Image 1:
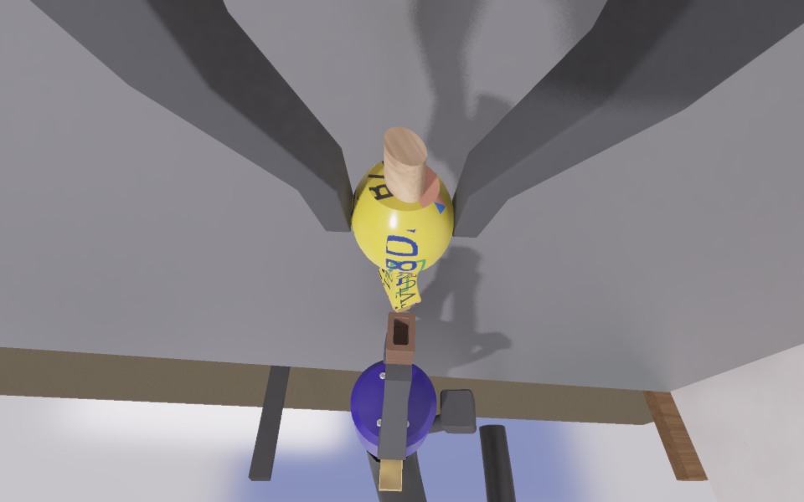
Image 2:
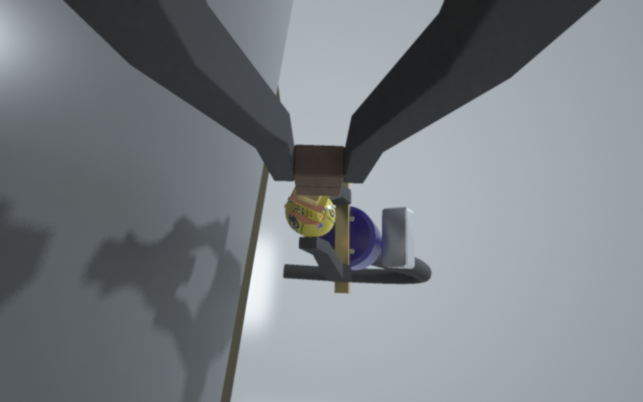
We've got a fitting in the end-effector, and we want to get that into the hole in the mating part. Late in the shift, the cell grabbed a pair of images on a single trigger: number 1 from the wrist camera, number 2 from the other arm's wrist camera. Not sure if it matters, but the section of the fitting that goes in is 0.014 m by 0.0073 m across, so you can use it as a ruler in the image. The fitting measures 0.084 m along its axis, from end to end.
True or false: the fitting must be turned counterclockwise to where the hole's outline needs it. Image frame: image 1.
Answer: False
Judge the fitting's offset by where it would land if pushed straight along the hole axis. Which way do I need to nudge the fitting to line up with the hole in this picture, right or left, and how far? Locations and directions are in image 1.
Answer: Right, 3 mm
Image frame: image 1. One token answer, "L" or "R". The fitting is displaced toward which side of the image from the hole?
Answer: L
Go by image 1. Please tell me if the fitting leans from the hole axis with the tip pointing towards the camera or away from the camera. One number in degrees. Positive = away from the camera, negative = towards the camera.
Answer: 0
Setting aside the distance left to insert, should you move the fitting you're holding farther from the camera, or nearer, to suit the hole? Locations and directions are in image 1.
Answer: Nearer
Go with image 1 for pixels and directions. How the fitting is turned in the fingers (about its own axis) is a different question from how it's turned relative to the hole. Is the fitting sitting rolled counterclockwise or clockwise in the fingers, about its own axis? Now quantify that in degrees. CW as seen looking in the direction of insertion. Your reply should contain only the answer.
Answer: 23° counterclockwise
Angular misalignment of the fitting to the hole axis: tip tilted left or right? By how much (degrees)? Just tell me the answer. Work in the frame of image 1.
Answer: 1° right
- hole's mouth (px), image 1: [401, 330]
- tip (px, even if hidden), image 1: [398, 298]
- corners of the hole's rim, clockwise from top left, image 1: [394, 317], [409, 318], [408, 345], [392, 344]
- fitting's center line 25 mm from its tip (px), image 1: [399, 267]
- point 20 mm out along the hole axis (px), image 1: [403, 311]
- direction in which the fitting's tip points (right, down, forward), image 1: [-0.03, 0.60, 0.80]
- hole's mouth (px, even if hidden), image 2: [318, 182]
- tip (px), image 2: [308, 191]
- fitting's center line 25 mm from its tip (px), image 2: [309, 203]
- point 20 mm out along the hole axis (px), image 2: [318, 194]
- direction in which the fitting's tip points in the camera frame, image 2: [0.02, -0.27, -0.96]
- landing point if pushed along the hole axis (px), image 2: [307, 177]
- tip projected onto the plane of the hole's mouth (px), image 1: [396, 320]
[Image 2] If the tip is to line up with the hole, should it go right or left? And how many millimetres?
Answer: 5 mm right
